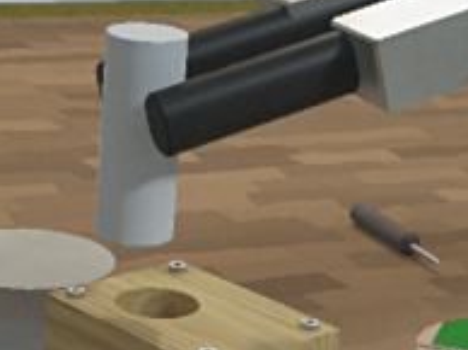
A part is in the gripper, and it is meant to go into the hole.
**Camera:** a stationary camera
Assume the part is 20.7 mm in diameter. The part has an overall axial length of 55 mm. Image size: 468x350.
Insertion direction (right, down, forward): [-0.07, 0.97, 0.21]
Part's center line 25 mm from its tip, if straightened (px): (139, 143)
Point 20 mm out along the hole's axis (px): (162, 230)

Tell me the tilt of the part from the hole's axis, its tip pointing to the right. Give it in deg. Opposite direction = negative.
0
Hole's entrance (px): (157, 302)

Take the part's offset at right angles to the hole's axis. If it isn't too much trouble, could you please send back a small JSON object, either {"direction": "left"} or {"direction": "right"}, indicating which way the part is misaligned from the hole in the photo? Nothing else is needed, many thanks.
{"direction": "left"}

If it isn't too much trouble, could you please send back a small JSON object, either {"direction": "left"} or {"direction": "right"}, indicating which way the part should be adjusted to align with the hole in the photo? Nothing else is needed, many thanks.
{"direction": "right"}
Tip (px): (132, 235)
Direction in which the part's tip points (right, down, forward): [-0.08, 0.97, 0.22]
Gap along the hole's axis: 17.6 mm
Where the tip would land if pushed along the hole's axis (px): (128, 299)
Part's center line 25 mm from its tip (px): (139, 143)
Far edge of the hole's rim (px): (157, 287)
